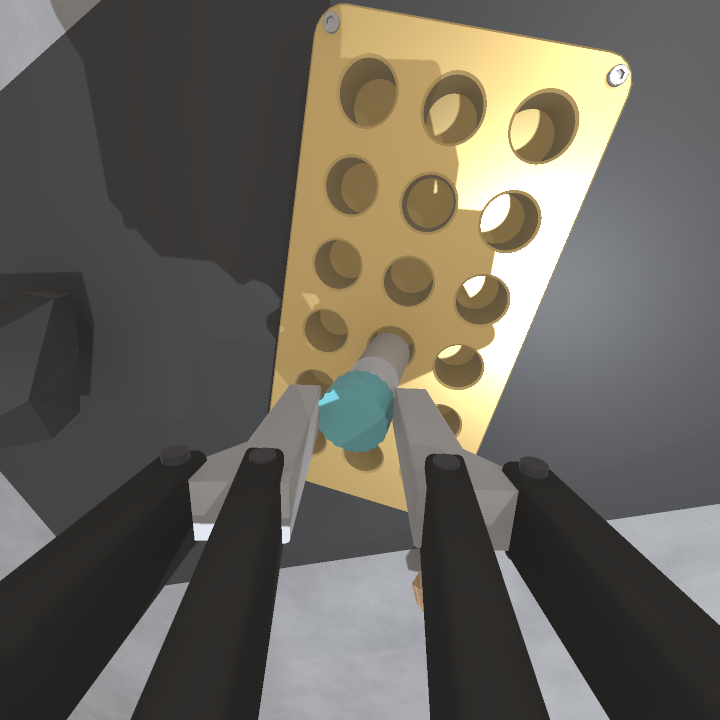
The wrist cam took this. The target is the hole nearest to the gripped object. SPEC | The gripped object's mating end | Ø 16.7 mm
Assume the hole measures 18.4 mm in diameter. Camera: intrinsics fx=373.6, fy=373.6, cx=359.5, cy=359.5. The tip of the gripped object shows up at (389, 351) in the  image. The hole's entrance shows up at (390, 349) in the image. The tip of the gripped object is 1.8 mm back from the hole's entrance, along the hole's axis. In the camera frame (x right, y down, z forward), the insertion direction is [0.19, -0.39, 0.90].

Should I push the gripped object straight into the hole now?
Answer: Not yet. Swing the gripped object's back end 4° to the right, pivoting on its tip. Then slide it straight in.

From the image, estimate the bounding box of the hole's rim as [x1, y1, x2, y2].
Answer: [368, 328, 413, 370]

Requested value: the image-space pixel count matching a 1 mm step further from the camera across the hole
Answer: 2.3

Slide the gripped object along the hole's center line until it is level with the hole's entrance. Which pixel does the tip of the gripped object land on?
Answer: (389, 350)

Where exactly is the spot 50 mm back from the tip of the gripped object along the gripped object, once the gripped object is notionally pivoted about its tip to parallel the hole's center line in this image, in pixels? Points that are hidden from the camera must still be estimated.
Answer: (368, 416)

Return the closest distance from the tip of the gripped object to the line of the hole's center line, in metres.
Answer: 0.0003 m
